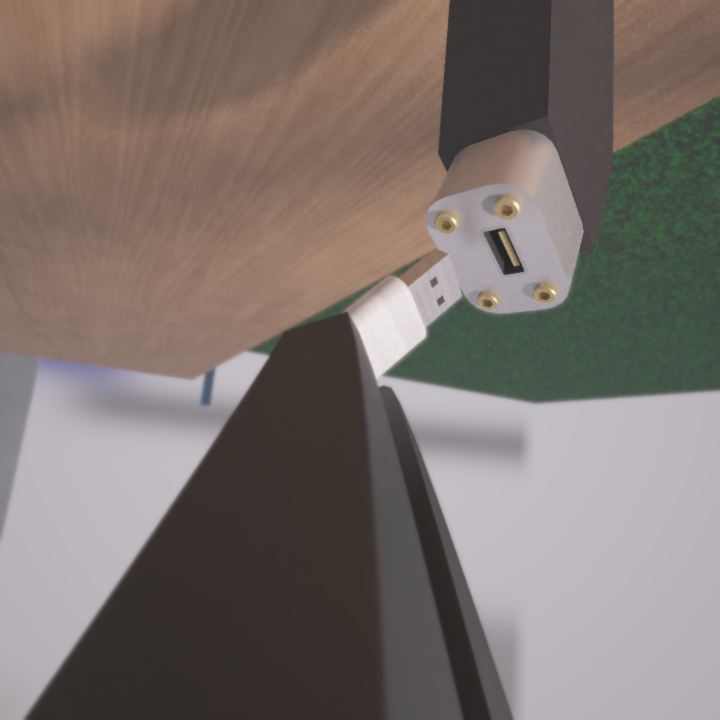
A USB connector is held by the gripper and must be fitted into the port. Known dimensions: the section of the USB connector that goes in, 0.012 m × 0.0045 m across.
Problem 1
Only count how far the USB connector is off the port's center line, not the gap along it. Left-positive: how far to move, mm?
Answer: -9.3 mm
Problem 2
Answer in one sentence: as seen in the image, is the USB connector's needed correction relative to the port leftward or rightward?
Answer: Its needed correction is rightward.
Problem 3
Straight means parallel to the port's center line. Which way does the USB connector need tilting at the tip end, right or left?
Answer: Left
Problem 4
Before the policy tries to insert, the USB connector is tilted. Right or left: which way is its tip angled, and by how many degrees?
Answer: Right, 25.7 degrees
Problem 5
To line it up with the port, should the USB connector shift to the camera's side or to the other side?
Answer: the camera's side
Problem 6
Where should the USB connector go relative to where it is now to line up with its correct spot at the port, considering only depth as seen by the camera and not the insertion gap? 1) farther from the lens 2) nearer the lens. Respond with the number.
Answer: 2
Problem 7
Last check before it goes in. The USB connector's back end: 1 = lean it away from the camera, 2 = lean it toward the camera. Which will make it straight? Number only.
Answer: 2
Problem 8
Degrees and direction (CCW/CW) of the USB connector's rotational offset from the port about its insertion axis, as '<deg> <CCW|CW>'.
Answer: 9.9 CW
